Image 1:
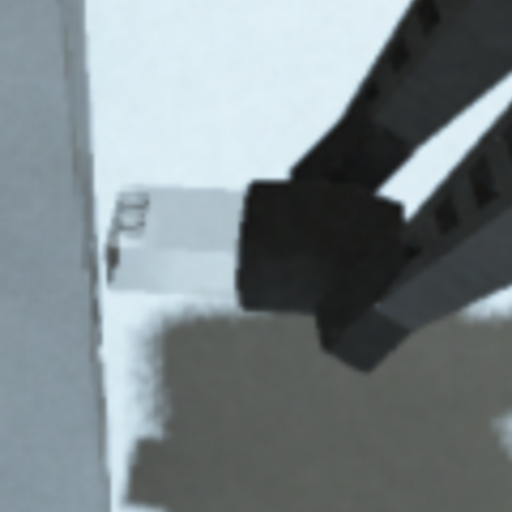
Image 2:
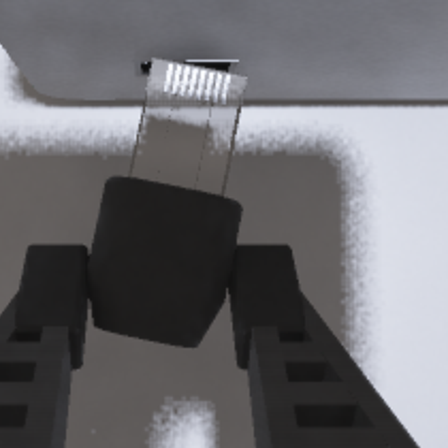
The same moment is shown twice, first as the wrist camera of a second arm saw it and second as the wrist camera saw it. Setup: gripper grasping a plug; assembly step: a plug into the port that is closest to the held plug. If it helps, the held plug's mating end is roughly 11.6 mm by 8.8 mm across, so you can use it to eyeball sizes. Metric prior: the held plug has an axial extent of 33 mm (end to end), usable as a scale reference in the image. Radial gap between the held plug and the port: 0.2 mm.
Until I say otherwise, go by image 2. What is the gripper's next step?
Tilt the plug's back end 12° right, pivoting on its tip. Shift the plug 1.8 mm left and 8.3 mm away from the camera. Then push it straight in.
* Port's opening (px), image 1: (96, 301)
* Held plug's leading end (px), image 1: (113, 236)
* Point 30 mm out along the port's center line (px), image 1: (351, 282)
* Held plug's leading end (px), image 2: (198, 72)
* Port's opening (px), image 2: (185, 68)
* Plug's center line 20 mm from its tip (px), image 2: (167, 230)
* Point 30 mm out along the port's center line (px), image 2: (186, 291)
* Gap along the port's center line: 2.6 mm
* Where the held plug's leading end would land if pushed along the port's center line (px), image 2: (198, 52)
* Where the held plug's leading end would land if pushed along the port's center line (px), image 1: (91, 238)
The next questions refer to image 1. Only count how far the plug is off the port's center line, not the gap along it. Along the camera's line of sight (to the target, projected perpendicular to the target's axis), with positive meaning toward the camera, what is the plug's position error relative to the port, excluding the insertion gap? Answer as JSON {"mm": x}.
{"mm": 4.3}
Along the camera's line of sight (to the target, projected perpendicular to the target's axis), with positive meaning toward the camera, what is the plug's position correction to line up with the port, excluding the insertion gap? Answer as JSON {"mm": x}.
{"mm": -4.3}
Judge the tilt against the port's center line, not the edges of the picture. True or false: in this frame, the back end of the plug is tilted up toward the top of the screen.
False
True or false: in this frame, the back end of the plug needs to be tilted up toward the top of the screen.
True
